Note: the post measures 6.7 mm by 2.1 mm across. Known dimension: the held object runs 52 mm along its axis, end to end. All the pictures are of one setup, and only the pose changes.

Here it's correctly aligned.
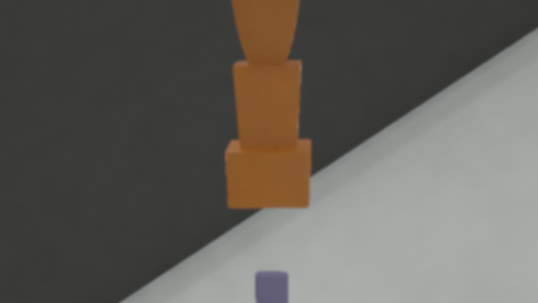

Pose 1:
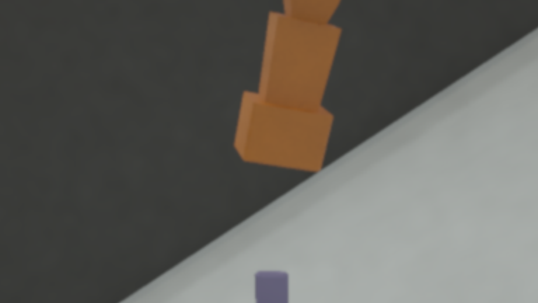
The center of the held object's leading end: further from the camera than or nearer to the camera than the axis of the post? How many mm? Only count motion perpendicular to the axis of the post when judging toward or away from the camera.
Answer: further, 3.6 mm
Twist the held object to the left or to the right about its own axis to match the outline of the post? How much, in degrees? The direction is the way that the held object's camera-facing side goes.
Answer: left, 16°
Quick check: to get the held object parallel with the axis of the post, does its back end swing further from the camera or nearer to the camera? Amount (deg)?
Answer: 0°

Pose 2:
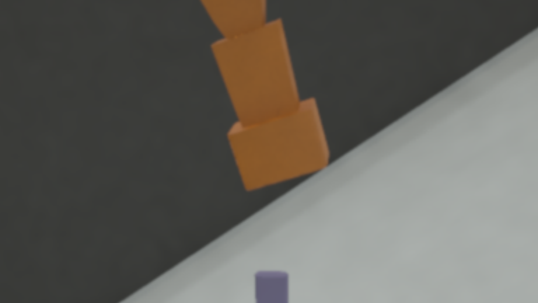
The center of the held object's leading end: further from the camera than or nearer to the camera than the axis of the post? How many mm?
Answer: nearer, 3.0 mm
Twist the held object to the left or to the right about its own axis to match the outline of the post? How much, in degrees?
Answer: right, 2°
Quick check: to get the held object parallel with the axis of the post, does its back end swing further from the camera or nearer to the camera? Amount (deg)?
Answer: nearer, 1°

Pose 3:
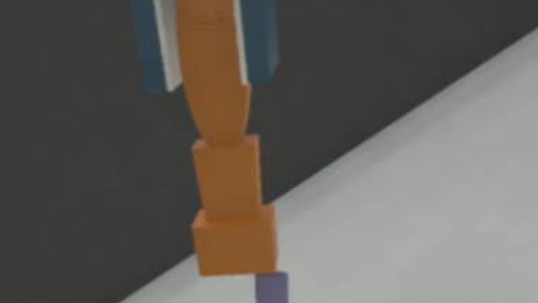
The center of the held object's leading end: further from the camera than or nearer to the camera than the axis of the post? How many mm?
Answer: nearer, 0.3 mm
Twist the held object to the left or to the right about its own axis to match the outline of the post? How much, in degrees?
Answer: 0°
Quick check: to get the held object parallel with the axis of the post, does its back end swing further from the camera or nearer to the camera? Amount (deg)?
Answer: further, 1°

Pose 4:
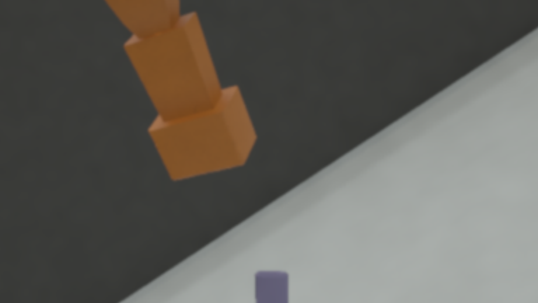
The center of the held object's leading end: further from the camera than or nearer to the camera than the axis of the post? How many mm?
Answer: further, 1.7 mm
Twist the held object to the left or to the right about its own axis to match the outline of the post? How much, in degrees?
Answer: right, 11°
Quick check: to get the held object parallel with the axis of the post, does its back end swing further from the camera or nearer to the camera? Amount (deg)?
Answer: further, 10°

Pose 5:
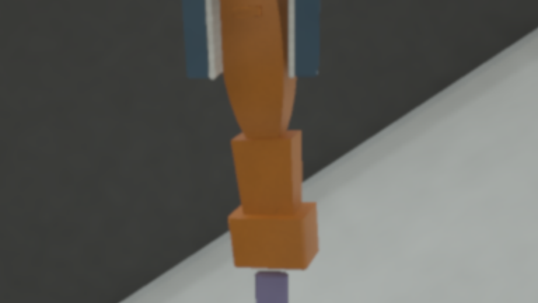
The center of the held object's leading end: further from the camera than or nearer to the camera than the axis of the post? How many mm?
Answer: further, 0.5 mm
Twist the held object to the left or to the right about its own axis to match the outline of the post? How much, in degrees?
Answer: right, 14°
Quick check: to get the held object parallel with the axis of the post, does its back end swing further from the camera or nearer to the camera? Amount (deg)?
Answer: 0°

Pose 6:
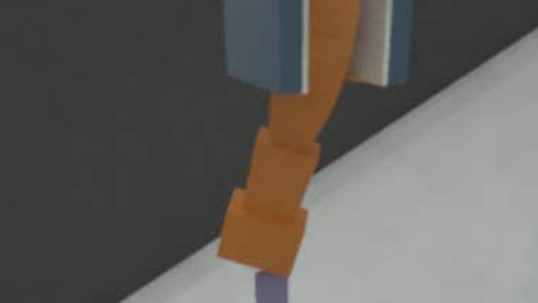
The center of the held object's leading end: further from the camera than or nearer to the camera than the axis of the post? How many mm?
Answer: further, 1.3 mm
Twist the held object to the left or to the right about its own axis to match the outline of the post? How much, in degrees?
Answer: right, 1°
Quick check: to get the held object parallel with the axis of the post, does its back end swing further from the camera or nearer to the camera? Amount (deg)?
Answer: further, 11°

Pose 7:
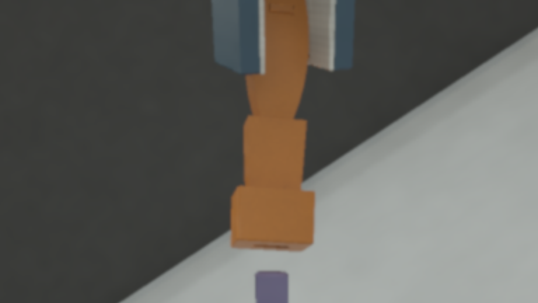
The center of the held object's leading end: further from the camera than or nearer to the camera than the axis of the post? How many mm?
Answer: further, 0.1 mm
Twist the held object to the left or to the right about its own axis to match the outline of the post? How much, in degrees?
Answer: left, 14°
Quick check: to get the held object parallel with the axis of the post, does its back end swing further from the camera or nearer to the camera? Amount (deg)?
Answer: nearer, 30°
